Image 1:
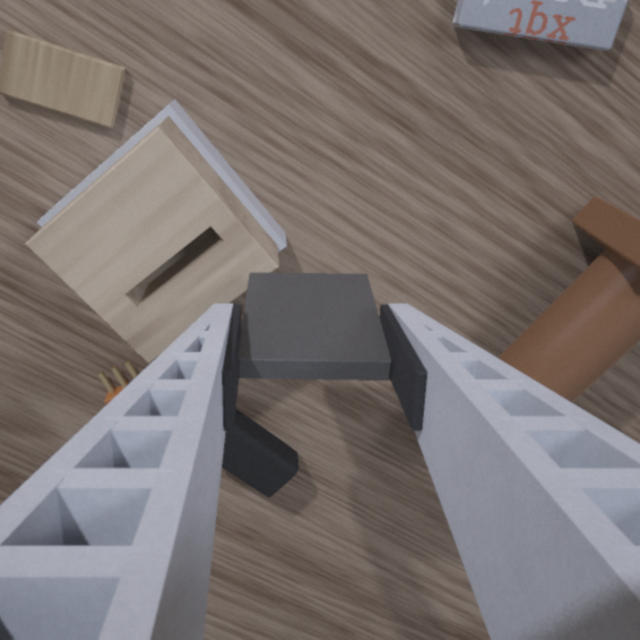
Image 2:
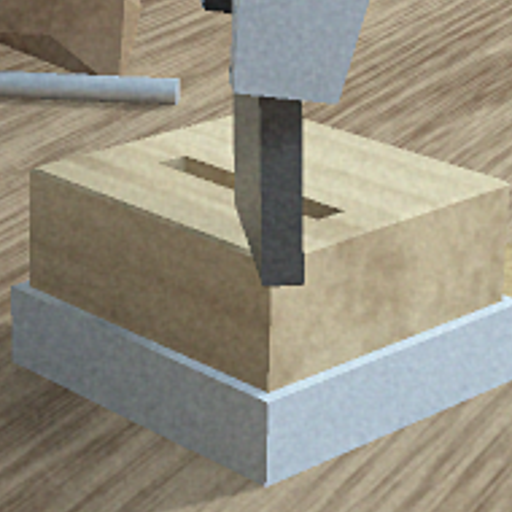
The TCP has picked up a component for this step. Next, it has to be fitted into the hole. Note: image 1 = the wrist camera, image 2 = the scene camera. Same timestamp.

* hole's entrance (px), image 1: [173, 268]
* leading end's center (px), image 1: [307, 281]
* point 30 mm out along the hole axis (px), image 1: [154, 320]
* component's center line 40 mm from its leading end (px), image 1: [314, 368]
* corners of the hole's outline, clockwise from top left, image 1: [124, 294], [210, 225], [224, 240], [138, 308]
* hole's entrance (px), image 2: [248, 186]
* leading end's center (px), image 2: [267, 243]
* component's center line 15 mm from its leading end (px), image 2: [265, 120]
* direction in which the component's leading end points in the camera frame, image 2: [0.03, 0.96, 0.26]
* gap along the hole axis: 0.005 m
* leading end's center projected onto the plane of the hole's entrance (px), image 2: [266, 282]
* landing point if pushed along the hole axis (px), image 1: [306, 273]
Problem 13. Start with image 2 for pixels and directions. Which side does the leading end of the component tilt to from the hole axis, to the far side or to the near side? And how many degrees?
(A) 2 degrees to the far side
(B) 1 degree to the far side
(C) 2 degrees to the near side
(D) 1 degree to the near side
C
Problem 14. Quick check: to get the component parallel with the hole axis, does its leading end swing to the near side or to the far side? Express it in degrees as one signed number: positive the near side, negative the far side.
-2
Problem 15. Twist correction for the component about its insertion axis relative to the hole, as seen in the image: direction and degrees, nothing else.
counterclockwise 39°
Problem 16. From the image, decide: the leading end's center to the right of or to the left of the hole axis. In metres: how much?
right, 0.003 m
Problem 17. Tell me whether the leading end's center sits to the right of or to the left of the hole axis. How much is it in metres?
right, 0.003 m
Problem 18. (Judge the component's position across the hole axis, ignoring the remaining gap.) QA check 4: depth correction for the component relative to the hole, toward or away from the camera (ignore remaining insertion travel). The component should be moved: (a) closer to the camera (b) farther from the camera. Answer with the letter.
b
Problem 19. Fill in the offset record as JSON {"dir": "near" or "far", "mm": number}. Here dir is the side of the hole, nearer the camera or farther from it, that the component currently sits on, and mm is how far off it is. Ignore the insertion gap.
{"dir": "near", "mm": 35}
